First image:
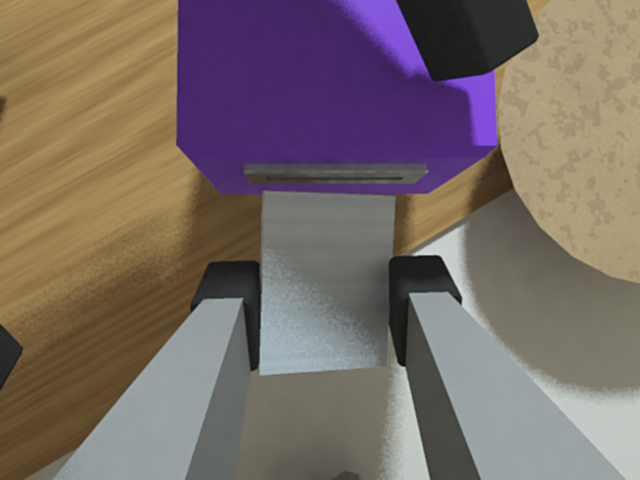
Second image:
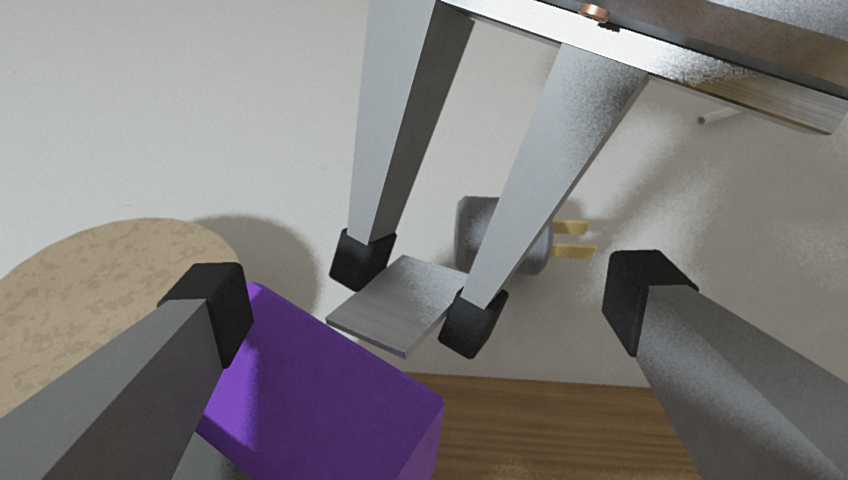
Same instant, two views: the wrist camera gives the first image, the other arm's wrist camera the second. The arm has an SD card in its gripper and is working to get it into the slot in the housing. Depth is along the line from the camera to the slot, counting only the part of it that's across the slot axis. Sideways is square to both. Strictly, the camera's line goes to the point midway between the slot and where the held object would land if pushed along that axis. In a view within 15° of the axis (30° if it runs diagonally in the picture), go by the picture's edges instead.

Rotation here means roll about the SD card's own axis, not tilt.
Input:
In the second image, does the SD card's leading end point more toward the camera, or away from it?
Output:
Toward

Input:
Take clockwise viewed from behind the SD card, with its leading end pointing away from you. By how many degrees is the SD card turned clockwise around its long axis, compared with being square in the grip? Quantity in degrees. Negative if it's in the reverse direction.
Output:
17

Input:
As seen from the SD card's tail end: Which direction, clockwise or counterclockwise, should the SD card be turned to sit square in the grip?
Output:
Counterclockwise

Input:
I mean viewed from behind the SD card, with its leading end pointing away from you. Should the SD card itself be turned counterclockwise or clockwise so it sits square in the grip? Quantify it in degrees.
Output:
Counterclockwise, 17°
